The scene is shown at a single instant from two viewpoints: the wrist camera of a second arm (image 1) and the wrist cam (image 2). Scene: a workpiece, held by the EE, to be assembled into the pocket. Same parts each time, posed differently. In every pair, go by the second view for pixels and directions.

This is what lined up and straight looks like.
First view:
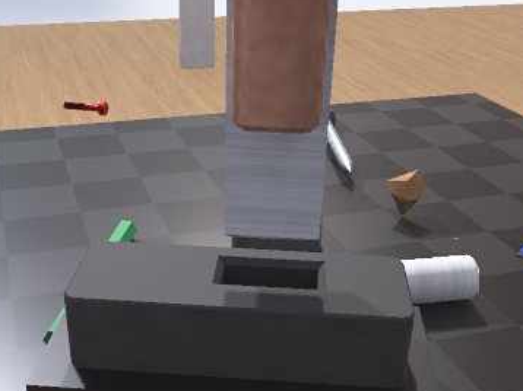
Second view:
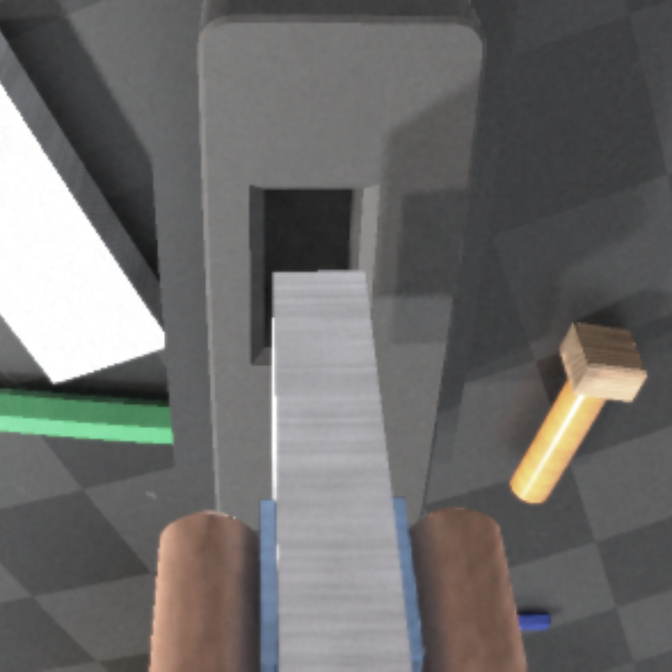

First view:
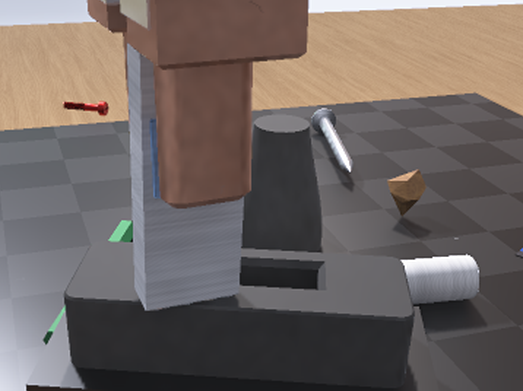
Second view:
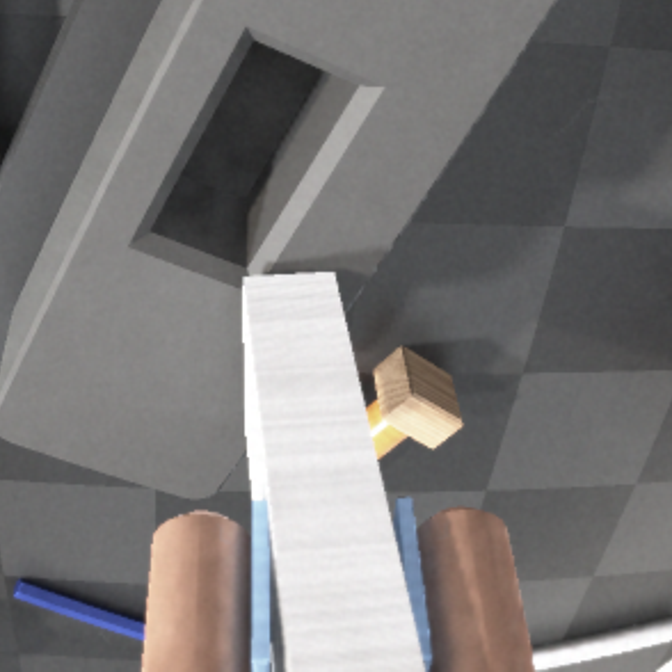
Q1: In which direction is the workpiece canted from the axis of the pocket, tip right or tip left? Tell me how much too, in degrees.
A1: left, 3°
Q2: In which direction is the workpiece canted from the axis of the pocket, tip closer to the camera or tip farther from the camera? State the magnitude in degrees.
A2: 0°
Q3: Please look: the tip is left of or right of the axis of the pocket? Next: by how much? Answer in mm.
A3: right, 2.4 mm
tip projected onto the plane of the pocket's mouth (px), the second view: [286, 346]

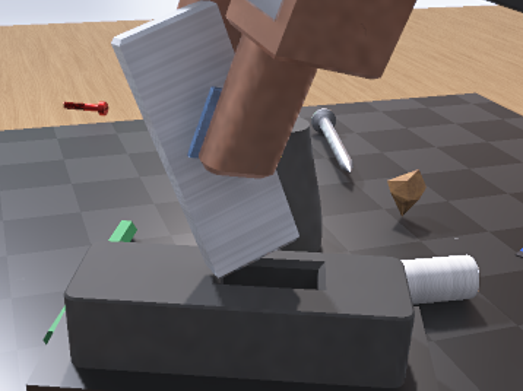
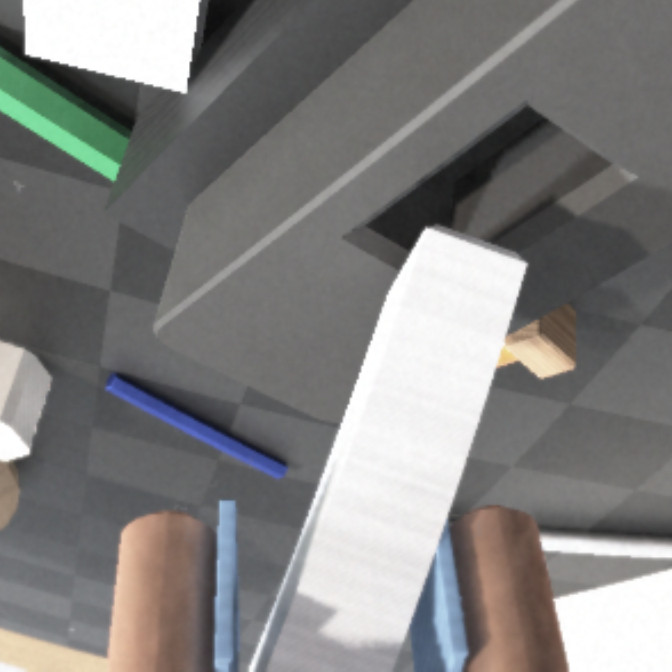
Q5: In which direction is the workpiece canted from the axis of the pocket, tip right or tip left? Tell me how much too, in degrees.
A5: right, 13°
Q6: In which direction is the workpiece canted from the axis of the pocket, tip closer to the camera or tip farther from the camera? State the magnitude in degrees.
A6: closer, 17°
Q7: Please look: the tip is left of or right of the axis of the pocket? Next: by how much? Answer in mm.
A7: left, 2.3 mm
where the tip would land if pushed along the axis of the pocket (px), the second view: [457, 230]
